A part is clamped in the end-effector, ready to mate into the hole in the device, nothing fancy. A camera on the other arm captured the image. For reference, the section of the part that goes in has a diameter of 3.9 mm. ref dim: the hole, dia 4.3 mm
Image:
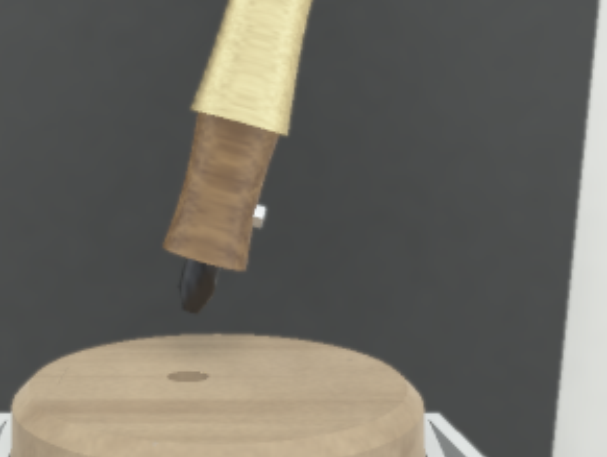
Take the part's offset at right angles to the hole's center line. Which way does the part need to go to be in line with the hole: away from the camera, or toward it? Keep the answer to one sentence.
It needs to go toward the camera.
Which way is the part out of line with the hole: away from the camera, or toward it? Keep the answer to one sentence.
It is out of line away from the camera.
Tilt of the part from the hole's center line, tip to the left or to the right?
left
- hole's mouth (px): (188,376)
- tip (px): (190,311)
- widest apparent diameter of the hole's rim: 41 px
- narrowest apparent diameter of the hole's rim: 12 px
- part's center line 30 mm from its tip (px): (259,40)
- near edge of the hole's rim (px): (187,382)
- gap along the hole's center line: 5.9 mm
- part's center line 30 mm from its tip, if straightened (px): (191,30)
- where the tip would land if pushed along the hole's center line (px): (190,368)
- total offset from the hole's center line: 2.7 mm
